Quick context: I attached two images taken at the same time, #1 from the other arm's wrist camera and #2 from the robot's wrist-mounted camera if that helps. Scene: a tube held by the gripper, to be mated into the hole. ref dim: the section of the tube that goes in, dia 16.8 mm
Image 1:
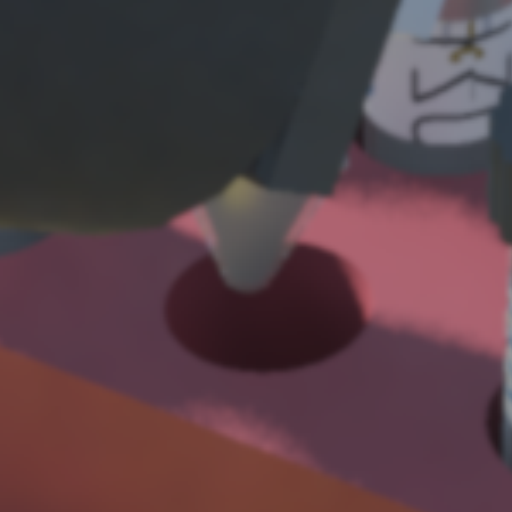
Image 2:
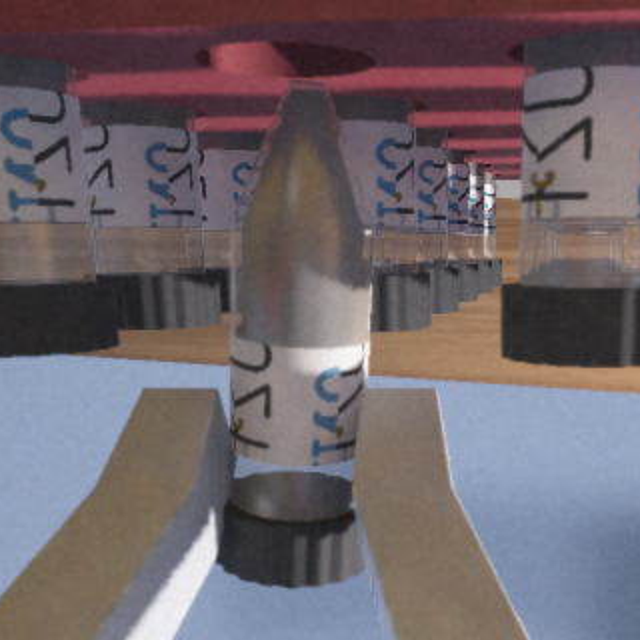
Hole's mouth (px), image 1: (268, 303)
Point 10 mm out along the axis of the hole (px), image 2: (290, 155)
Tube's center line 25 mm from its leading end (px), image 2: (301, 305)
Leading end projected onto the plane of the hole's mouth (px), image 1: (248, 295)
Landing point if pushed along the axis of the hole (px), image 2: (307, 61)

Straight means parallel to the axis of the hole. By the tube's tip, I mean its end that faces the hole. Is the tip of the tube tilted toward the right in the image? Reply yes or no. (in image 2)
yes
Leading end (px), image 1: (247, 277)
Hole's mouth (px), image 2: (286, 61)
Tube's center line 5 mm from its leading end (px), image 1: (250, 236)

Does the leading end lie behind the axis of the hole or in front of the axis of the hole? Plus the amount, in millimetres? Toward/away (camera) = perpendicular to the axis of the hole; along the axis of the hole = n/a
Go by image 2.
In front, 0.6 mm

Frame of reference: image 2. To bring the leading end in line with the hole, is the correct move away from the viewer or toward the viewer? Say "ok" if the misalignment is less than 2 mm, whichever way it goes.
ok
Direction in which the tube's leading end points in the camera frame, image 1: [-0.09, 0.72, 0.69]
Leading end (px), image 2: (308, 82)
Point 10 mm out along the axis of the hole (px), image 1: (263, 221)
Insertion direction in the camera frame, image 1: [0.03, 0.72, 0.70]

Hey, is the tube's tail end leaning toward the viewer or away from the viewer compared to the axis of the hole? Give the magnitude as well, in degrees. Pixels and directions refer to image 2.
Away, 5.2°

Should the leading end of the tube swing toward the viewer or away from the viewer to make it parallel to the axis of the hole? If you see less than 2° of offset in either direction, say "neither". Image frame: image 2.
Away
